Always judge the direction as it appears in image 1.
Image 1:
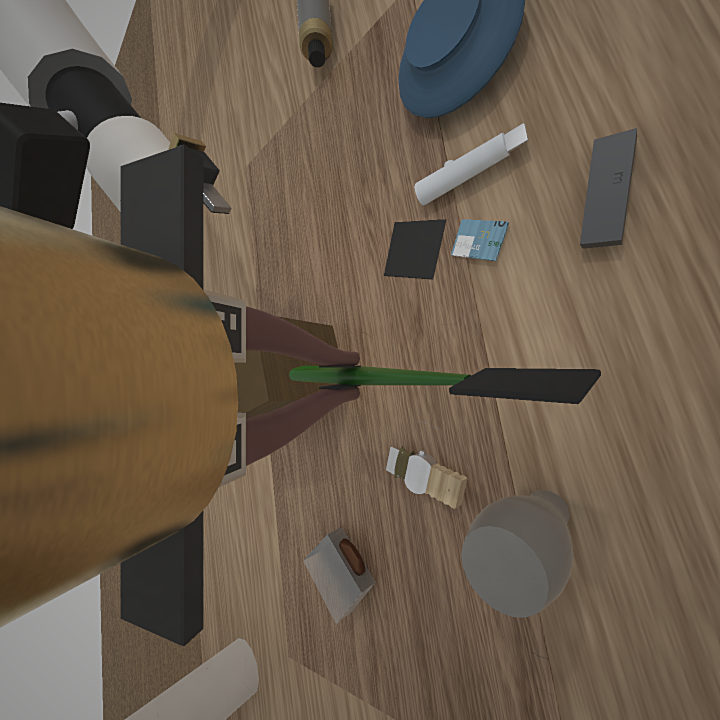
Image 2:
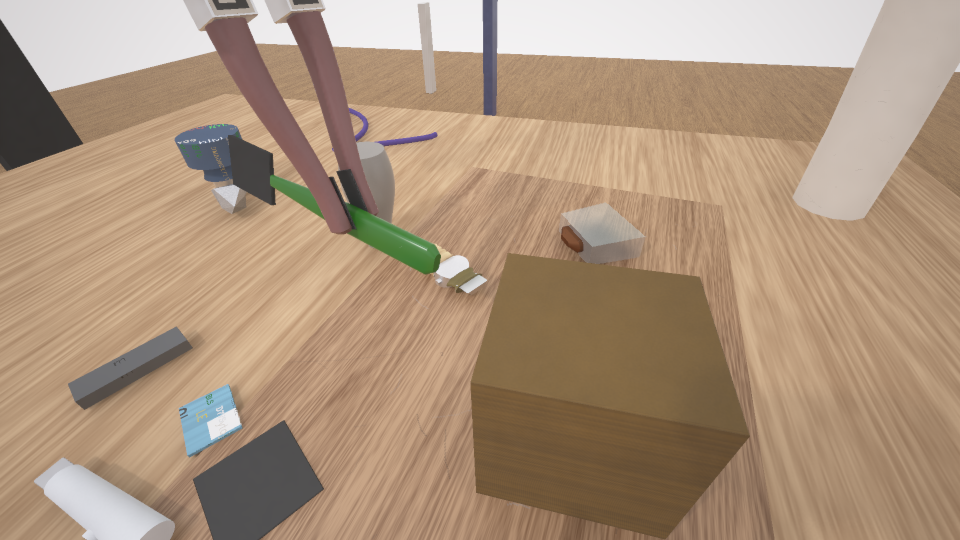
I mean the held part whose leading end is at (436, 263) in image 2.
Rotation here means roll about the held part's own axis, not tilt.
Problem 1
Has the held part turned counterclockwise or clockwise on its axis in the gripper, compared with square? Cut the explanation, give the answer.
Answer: counterclockwise
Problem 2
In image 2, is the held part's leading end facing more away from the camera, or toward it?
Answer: toward
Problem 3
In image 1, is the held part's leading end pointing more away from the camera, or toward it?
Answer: away
